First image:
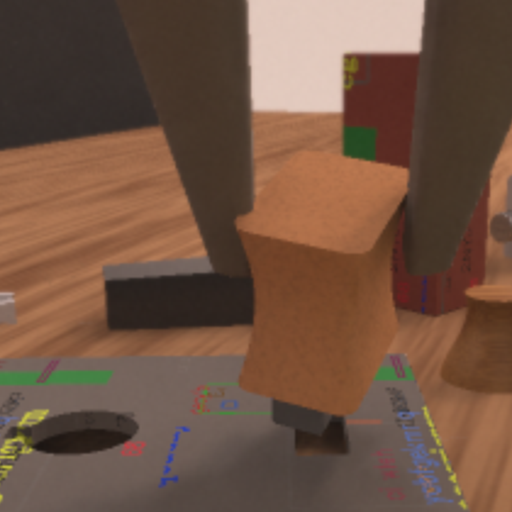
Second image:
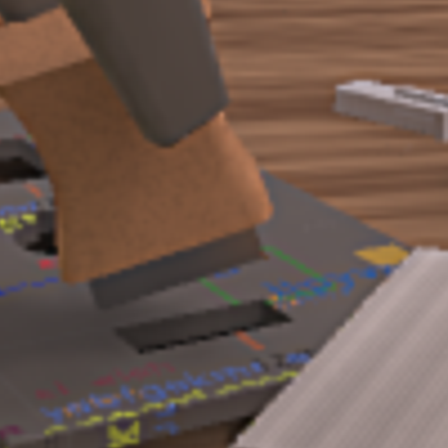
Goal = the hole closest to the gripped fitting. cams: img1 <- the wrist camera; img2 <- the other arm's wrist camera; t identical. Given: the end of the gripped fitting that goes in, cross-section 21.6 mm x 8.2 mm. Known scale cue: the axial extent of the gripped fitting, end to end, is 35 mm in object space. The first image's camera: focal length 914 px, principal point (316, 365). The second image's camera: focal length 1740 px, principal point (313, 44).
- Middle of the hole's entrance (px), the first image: (320, 427)
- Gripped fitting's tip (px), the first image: (320, 390)
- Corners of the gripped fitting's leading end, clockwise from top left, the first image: (319, 350), (362, 360), (321, 435), (274, 423)
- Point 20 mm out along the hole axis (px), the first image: (320, 313)
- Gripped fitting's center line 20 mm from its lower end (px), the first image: (325, 287)
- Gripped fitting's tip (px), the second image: (178, 269)
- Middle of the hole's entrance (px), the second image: (203, 325)
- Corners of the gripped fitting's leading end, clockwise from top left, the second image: (98, 280), (251, 230), (260, 259), (103, 310)
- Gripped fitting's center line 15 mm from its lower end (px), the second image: (144, 168)
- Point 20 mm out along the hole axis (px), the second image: (203, 175)
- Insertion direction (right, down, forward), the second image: [-0.02, 0.97, 0.22]
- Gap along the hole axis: 8.0 mm
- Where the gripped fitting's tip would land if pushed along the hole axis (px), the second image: (178, 329)
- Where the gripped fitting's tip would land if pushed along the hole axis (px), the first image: (320, 435)
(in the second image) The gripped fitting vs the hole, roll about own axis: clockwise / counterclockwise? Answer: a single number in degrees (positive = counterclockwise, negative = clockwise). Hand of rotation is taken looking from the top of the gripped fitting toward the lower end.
-22
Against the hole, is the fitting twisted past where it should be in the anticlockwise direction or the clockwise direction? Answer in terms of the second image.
clockwise
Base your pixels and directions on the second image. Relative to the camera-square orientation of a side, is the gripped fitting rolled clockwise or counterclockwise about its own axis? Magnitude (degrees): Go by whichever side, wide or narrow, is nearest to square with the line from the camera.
3° clockwise
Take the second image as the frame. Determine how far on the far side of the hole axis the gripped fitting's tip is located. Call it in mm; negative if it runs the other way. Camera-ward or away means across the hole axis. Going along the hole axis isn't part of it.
-1.3
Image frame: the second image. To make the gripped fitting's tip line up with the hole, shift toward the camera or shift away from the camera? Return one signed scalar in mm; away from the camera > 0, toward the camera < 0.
1.3
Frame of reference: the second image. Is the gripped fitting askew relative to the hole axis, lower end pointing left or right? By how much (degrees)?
16° right
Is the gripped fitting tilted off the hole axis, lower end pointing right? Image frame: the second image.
Yes
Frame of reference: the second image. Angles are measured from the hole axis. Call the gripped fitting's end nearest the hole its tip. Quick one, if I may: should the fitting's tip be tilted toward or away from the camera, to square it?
Toward
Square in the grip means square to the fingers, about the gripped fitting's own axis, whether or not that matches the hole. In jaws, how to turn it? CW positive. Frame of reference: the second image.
-22°
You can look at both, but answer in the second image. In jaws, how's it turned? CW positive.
+22°
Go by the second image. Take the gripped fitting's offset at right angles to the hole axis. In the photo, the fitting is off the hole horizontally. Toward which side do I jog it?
The right side
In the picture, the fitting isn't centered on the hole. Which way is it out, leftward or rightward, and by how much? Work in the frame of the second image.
Leftward, 3.1 mm
